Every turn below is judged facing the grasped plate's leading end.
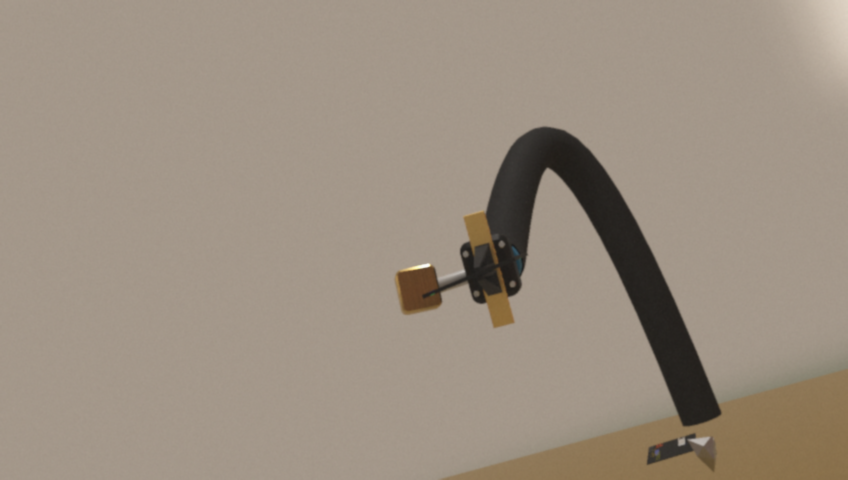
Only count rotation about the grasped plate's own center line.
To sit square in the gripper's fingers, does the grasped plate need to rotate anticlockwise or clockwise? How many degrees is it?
clockwise, 7°
